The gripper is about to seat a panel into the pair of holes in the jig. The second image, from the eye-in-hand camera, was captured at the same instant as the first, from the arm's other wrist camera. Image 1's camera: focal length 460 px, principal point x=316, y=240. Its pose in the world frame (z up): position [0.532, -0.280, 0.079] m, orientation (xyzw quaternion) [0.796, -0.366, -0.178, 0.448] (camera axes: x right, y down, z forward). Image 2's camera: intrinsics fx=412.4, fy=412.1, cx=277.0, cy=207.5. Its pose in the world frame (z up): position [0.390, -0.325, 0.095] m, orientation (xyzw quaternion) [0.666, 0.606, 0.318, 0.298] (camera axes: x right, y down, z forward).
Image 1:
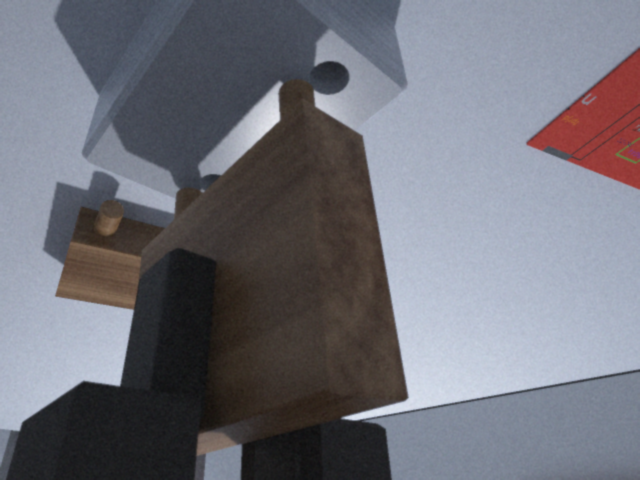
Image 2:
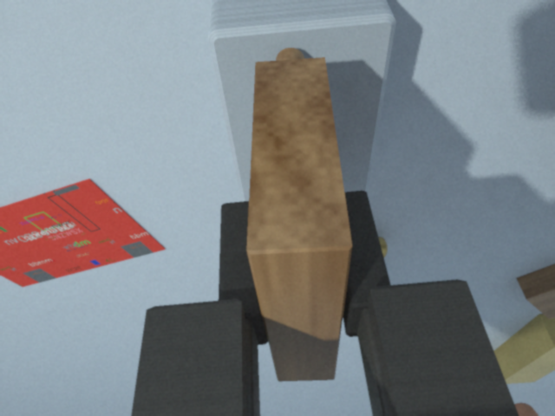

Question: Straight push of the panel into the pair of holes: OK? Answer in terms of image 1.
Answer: No. Swing the panel's rear end 2° left, pivoting on its leading end. Move the panel 6 mm right and 2 mm closer to the camera. Then slide it straight in.
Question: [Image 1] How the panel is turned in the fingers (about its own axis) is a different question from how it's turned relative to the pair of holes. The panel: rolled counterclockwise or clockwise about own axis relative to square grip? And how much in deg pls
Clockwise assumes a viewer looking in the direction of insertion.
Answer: 0°
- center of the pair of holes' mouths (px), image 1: x=265, y=138
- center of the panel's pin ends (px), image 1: x=236, y=149
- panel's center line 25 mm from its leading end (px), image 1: x=236, y=246
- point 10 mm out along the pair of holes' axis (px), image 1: x=264, y=172
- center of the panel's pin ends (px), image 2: x=293, y=126
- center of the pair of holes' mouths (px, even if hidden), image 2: x=280, y=138
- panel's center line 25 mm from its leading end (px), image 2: x=296, y=195
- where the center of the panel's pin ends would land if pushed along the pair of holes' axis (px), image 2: x=292, y=122
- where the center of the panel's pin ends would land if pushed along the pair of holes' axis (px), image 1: x=237, y=143
